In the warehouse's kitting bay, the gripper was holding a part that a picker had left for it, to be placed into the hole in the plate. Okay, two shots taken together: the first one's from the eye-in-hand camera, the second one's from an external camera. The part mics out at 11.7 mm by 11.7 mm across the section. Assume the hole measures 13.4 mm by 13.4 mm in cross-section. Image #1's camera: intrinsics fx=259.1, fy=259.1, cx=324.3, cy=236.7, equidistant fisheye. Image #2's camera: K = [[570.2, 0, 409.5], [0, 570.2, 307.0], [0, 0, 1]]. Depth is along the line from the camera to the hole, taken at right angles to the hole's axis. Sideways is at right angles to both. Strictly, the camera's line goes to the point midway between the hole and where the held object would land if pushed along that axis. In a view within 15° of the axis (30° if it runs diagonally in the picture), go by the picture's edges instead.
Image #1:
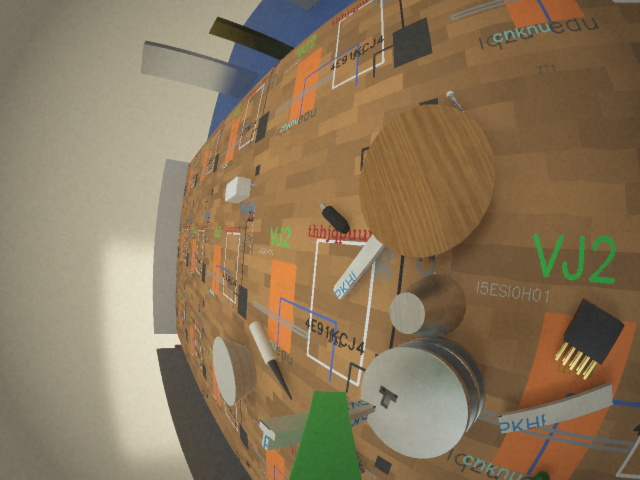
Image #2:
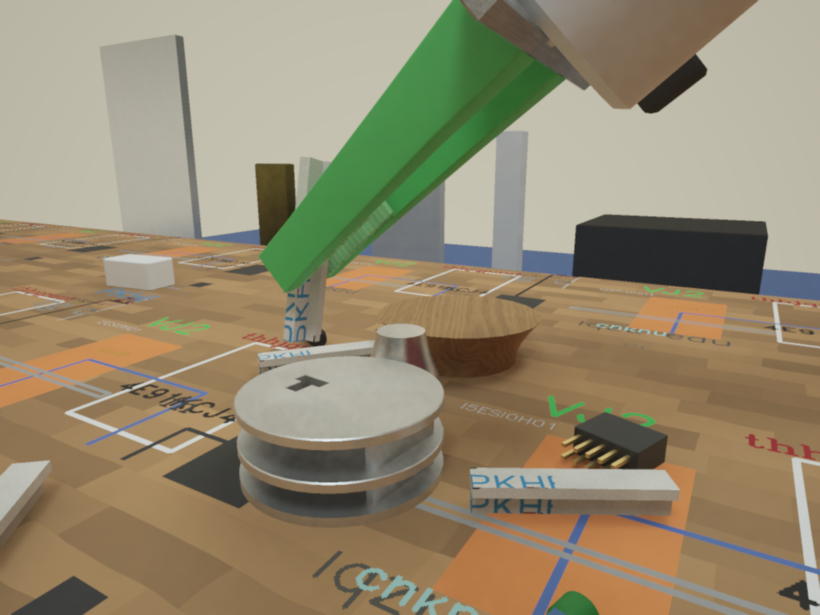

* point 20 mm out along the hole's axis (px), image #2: [301, 332]
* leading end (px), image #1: [365, 411]
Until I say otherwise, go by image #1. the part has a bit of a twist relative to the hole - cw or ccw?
ccw
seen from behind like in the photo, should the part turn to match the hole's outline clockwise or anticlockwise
clockwise
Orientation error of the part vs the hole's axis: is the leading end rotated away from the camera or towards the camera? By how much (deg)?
9 deg away
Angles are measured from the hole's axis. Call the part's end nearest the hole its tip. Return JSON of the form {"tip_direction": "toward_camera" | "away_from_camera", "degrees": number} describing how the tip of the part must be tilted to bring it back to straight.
{"tip_direction": "toward_camera", "degrees": 9}
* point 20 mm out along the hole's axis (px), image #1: [363, 411]
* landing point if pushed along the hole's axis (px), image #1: [385, 400]
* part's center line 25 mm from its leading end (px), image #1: [334, 421]
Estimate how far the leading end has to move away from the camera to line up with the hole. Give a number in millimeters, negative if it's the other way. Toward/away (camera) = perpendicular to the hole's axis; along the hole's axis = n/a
-2
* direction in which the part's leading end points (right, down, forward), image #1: [0.73, 0.27, 0.64]
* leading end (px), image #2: [297, 339]
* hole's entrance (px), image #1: [386, 399]
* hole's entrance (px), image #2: [304, 383]
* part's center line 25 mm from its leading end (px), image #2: [304, 271]
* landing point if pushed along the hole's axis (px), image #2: [300, 385]
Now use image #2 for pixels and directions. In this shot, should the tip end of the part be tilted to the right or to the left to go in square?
It should be tilted to the right.
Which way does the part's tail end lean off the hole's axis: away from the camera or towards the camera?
away
